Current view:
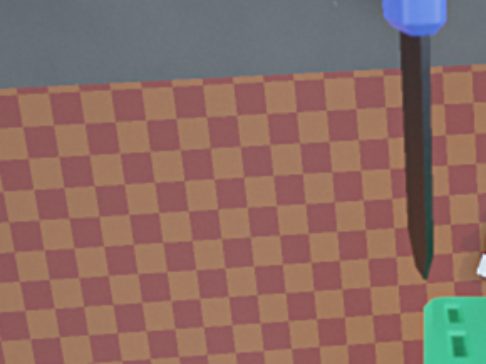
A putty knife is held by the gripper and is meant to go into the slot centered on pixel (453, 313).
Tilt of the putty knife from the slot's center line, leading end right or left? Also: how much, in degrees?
right, 1 degree
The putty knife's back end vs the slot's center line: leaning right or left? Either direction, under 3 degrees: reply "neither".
neither
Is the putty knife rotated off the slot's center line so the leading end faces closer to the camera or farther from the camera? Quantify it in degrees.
farther, 14 degrees
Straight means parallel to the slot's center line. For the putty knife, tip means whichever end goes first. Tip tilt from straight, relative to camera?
14° away from the camera.
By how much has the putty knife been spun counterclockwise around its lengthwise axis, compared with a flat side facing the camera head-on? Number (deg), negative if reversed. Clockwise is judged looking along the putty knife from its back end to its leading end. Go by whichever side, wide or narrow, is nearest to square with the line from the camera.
14
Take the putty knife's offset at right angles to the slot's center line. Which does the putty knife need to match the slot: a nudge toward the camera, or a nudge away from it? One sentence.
It needs a nudge away from the camera.
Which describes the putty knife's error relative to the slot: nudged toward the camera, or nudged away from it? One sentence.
It's nudged toward the camera.
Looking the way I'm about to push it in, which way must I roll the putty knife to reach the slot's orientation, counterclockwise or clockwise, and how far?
Clockwise, 15°.
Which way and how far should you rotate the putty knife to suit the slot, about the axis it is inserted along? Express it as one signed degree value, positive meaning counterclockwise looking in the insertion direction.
-15°
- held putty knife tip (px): (421, 273)
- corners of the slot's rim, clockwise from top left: (447, 305), (458, 305), (461, 322), (449, 322)
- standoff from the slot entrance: 11.8 mm
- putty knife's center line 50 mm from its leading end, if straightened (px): (420, 39)
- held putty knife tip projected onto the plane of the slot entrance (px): (421, 321)
